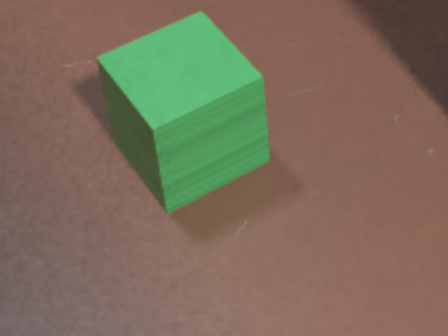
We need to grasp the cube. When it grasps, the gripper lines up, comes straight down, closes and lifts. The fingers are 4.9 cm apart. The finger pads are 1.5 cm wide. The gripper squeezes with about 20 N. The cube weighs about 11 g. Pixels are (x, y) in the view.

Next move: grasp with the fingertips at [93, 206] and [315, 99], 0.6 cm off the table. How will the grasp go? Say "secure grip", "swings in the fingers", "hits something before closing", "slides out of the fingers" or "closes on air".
secure grip
